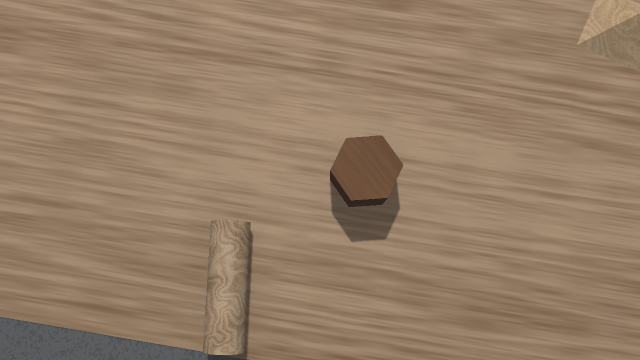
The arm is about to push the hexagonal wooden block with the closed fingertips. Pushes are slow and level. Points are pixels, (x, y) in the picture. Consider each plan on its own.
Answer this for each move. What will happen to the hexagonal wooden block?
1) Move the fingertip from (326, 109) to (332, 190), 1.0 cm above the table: It slides, and turns counterclockwise by about 25° (seen from above).
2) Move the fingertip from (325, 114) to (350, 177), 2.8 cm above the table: It slides, and turns counterclockwise by about 25° (seen from above).
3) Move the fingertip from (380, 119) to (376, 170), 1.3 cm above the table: It slides, and turns clockwise by about 25° (seen from above).
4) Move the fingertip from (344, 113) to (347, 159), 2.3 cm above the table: It slides, and turns counterclockwise by about 20° (seen from above).
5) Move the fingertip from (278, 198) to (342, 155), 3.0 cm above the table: It slides, and turns clockwise by about 25° (seen from above).
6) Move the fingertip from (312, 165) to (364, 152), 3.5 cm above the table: It slides, and turns clockwise by about 25° (seen from above).
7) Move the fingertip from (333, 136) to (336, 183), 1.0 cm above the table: It slides, and turns counterclockwise by about 45° (seen from above).
